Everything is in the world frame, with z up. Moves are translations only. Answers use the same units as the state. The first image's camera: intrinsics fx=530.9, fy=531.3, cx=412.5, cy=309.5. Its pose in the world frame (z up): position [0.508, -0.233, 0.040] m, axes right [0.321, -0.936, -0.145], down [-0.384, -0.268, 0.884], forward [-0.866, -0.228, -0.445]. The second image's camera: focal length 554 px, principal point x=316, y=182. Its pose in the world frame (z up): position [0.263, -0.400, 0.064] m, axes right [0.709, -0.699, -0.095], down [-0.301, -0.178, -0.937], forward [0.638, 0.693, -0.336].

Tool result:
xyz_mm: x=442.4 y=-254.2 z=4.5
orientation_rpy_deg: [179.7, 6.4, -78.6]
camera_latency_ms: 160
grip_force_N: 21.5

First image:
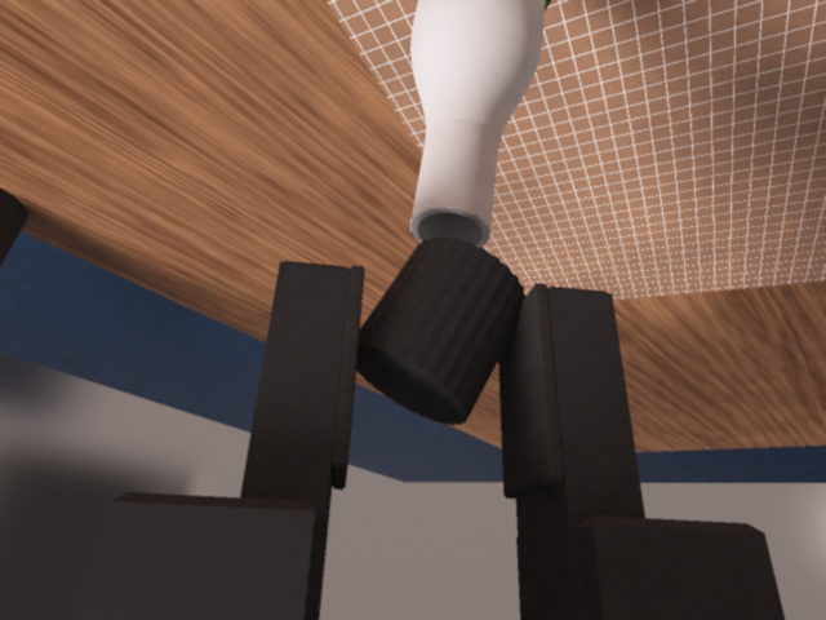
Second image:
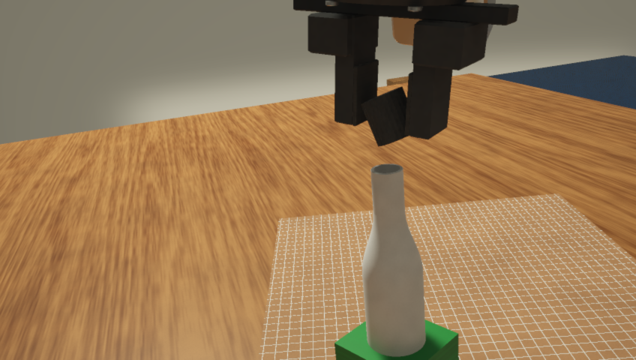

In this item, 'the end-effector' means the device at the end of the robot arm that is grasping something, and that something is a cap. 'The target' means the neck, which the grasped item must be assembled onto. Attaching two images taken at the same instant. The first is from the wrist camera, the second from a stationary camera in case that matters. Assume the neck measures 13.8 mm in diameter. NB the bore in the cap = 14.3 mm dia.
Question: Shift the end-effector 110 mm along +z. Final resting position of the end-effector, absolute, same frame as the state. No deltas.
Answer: x=442.4 y=-254.2 z=114.5
